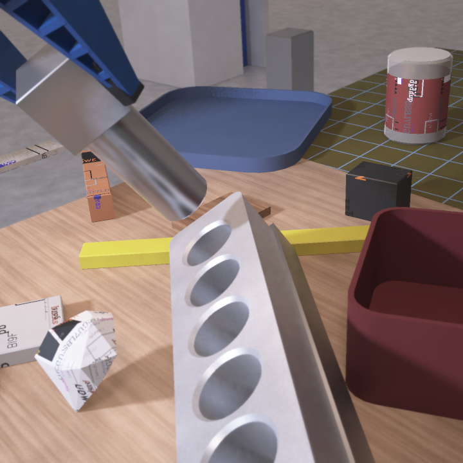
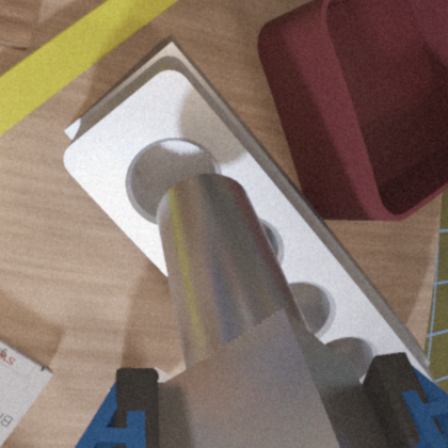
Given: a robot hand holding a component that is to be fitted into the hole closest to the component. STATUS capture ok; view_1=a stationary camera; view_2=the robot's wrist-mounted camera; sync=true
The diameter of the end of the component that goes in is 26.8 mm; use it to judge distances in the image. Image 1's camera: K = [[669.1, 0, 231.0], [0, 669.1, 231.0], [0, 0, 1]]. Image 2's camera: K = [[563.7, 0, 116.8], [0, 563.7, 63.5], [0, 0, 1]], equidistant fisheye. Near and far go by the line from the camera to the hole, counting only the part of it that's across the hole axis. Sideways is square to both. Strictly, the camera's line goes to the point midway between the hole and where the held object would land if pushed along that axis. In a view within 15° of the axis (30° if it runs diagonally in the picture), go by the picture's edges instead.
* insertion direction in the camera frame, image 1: [0.59, 0.68, 0.43]
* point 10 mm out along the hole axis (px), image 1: [194, 229]
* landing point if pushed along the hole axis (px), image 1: [219, 237]
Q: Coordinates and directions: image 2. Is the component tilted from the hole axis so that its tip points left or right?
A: left
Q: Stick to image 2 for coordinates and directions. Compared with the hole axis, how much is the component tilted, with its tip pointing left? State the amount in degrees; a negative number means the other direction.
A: 7
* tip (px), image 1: [186, 199]
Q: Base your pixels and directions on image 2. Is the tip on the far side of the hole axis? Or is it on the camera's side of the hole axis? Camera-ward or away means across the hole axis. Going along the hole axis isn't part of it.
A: camera's side
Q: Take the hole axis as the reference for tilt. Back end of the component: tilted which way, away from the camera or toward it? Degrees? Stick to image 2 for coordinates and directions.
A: Away from the camera, 11°
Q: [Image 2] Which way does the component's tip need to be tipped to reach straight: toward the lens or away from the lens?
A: Away from the lens, by 11°.
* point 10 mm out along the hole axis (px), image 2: [174, 196]
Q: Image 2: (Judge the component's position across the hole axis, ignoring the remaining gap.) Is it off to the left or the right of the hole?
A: right
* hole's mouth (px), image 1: [206, 242]
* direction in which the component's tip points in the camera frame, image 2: [-0.06, -0.34, 0.94]
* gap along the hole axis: 26.4 mm
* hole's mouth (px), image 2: [174, 184]
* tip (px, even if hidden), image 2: [203, 211]
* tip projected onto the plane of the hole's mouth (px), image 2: [198, 177]
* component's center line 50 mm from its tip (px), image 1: [116, 133]
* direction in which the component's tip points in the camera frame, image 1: [0.57, 0.55, 0.61]
